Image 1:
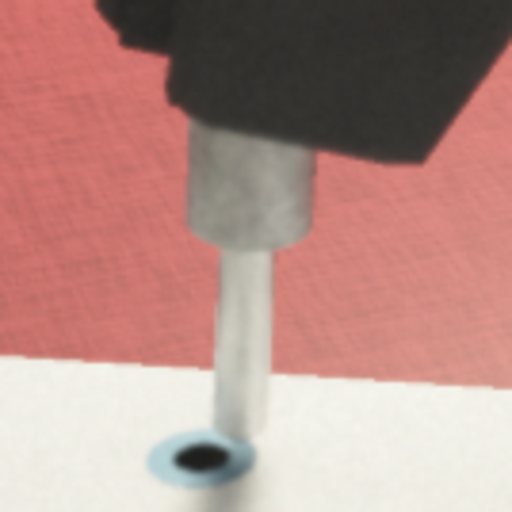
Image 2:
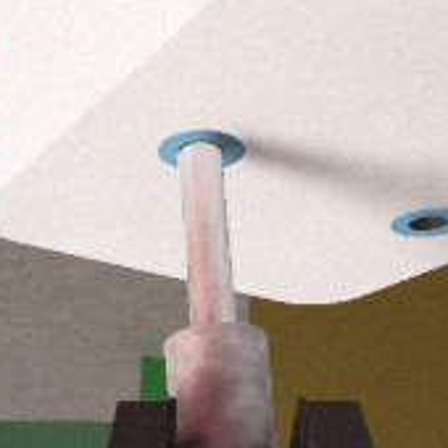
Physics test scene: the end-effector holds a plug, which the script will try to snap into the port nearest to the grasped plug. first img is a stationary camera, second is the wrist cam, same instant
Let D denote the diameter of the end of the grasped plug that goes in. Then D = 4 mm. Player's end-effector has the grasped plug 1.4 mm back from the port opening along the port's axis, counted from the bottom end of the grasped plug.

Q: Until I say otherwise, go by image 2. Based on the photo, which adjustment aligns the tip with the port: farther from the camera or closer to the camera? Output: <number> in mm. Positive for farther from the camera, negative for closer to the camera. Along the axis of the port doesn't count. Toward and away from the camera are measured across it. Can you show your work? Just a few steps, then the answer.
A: Image 2: tip at (198, 149), port at (201, 151)
Image 1: tip at (239, 430), port at (201, 458)
Let g be the gap along the axis, d the offset away from image 2's camera, and s the offset to the right in image 2
s ≈ -0.2 mm
In image 2 it looks -0.1 mm out along the axis: 0.9 g + 0.44 d = -0.1
In image 1 it looks 2.9 mm across the axis (right is positive): -0.95 d + 0.31 s = 2.9
Solving: g = 1.4 mm, d = -3.1 mm
Final answer: 3.1
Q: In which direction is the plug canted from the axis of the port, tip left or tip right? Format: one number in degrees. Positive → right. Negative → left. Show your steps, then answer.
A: Tip at (198, 149)
20 mm back along its center line: (217, 363)
If it were straight, that would be at (199, 369)
The difference has a component of 17.9 px right
At about 11.54 px/mm, that's 17.9 / 11.54 = 1.6 mm
Its back end leans asin(1.6 / 20) = 5° that way, so its tip points left
Final answer: -5
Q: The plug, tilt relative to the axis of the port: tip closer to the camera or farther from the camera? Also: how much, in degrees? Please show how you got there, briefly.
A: If it were straight, the plug would be seen about 64° from end-on
It's seen about 60° from end-on
Its back end leans 64 - 60 = 4° closer to the camera, so its tip points farther from the camera
Final answer: 4° farther
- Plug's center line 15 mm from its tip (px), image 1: (247, 256)
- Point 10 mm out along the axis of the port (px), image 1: (191, 340)
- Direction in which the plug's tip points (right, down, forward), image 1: [-0.15, 0.85, 0.51]
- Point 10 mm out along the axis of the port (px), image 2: (201, 256)
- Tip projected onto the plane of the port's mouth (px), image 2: (198, 135)
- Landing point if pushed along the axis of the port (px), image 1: (240, 446)
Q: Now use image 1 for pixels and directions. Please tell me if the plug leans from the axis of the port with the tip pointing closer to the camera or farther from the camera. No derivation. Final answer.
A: Farther
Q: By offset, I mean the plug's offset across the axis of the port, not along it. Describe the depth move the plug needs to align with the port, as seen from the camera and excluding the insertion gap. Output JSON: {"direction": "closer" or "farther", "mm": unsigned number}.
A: {"direction": "closer", "mm": 1.2}
